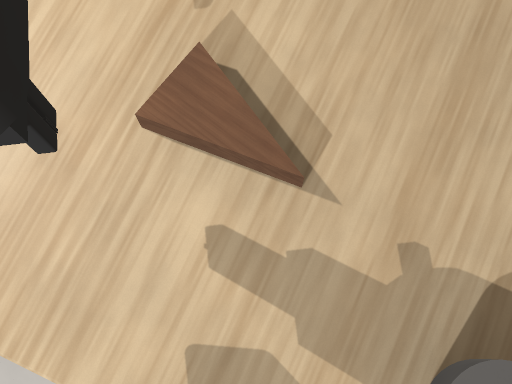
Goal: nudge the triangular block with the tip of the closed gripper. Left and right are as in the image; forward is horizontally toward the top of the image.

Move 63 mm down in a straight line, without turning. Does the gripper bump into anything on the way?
No.
